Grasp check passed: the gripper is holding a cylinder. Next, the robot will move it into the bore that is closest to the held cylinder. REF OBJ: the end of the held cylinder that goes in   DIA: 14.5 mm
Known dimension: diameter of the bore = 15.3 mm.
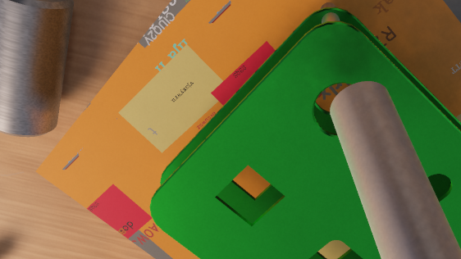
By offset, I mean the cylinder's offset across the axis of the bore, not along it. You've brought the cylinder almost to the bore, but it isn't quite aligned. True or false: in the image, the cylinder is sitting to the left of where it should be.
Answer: False
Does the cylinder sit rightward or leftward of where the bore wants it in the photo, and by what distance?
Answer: Rightward, 4.6 mm
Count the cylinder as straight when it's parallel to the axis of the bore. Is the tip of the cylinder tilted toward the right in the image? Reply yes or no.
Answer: no
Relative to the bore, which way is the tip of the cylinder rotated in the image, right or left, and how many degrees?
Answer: Left, 7 degrees
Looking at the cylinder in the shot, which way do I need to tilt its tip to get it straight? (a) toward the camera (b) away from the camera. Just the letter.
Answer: b
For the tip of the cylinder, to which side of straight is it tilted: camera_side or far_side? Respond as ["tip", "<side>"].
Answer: ["tip", "camera_side"]
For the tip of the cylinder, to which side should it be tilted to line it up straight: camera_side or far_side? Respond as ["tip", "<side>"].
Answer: ["tip", "far_side"]
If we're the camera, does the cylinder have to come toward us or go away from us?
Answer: away from us
